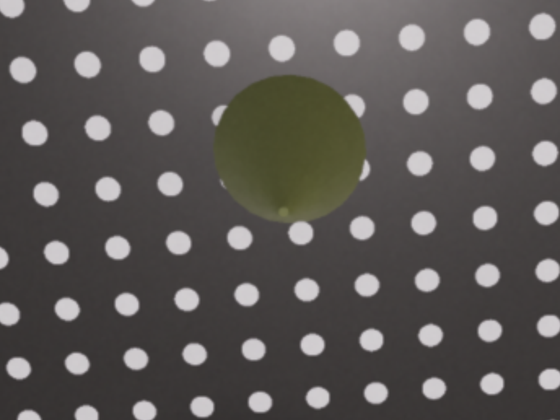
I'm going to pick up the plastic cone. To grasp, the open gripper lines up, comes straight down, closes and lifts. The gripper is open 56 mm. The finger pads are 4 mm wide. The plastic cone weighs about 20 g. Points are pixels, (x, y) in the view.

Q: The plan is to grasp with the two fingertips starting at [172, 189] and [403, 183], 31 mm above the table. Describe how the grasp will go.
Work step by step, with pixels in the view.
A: Way in: clear.
The fingers overlap it by 19 mm from their tips.
Width at the pads: 16 mm
Once gripped, the pads press on it about 20° from head-on.
Weight: about 20 g
Center of mass: [288, 165], 0 mm horizontally from the middle of where it's gripped
The pads can hold that.
Answer: It's held firmly, and lifts cleanly.
